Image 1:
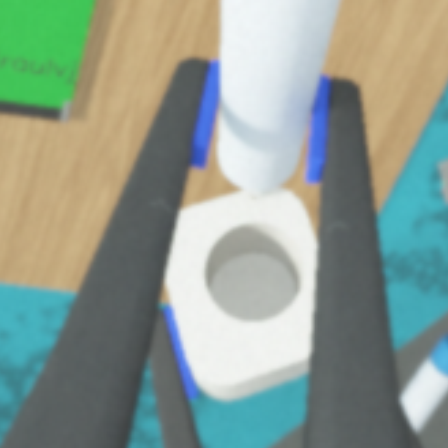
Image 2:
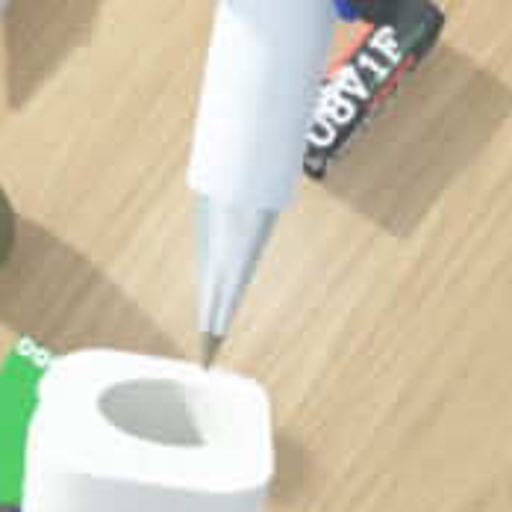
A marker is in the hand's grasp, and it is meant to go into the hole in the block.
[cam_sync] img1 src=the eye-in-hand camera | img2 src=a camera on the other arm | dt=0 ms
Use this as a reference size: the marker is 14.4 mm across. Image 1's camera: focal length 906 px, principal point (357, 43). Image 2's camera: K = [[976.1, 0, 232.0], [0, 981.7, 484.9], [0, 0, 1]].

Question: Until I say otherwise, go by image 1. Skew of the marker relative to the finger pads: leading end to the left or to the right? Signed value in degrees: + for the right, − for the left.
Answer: 0
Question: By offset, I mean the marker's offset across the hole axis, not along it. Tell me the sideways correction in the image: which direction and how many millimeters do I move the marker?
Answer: Right, 1 mm
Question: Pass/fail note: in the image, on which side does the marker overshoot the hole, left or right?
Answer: Left
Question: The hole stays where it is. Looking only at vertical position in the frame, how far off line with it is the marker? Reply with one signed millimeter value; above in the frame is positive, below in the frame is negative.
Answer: +15 mm
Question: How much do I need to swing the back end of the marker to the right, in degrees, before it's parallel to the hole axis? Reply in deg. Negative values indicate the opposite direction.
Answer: -2
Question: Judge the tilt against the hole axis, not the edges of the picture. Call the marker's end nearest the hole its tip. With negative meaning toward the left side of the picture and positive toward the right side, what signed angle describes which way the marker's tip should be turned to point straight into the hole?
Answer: +2°
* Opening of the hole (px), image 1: (254, 271)
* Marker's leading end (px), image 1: (253, 196)
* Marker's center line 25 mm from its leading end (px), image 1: (258, 154)
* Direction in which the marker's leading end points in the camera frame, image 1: [-0.14, 0.45, 0.88]
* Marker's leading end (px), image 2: (204, 369)
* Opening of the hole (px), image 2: (170, 410)
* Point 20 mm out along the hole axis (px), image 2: (193, 265)
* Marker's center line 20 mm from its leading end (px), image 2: (232, 236)
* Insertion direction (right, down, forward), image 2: [-0.17, 0.85, 0.50]
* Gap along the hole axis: 0 mm
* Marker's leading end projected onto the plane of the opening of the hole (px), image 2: (204, 370)
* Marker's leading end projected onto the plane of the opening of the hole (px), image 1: (252, 196)
